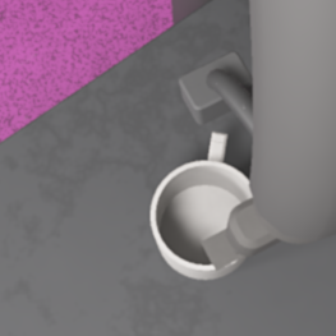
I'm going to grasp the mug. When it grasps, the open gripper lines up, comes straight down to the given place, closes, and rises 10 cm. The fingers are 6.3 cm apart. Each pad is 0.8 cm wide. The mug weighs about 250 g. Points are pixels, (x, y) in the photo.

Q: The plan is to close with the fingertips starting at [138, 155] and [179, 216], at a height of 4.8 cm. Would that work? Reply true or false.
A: true
